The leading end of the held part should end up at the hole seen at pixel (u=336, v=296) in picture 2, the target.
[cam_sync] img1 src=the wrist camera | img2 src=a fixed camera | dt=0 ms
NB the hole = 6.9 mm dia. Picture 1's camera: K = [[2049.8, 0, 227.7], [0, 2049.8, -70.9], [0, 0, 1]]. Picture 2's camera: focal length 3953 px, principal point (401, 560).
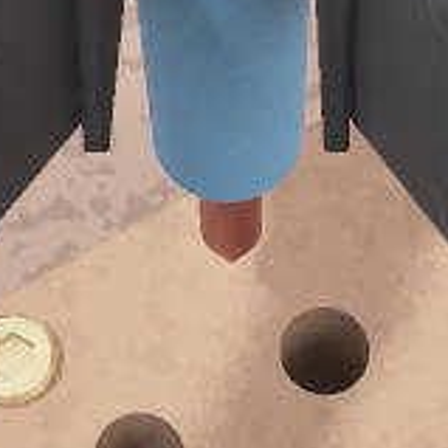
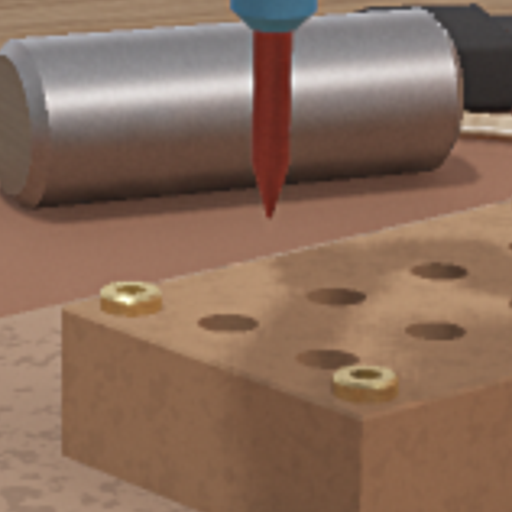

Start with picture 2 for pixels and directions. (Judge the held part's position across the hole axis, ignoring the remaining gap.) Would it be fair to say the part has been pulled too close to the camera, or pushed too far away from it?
pushed
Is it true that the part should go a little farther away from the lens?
No
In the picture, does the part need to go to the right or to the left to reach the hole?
It needs to go to the right.
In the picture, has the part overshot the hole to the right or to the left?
It has overshot to the left.
